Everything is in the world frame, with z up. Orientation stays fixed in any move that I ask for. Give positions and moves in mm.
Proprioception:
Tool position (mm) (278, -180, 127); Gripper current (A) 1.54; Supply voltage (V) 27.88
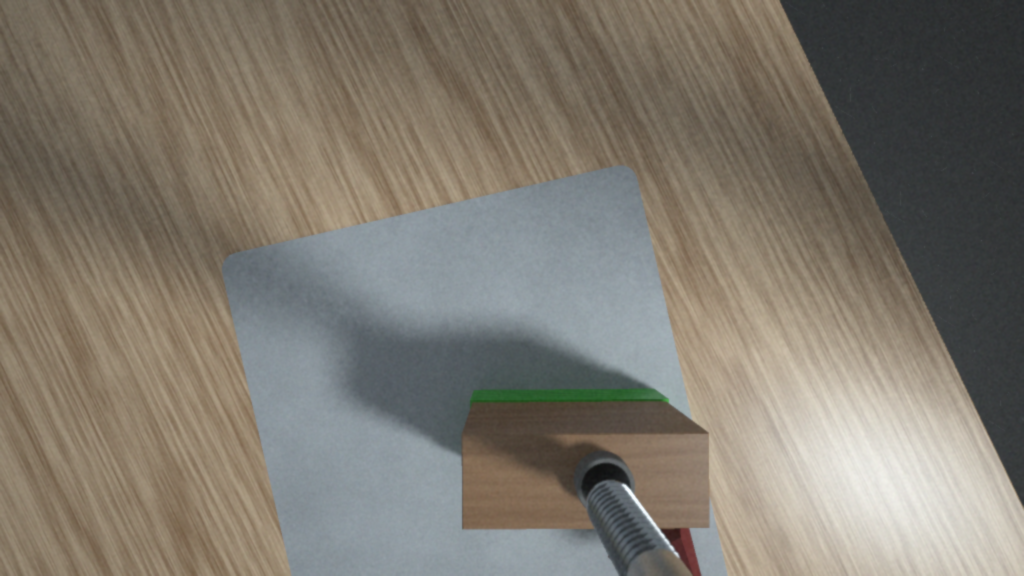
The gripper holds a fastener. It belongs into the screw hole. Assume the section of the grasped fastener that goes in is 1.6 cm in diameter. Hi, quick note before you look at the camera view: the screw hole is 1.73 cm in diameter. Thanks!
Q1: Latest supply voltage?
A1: 27.88 V
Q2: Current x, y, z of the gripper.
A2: (278, -180, 127)
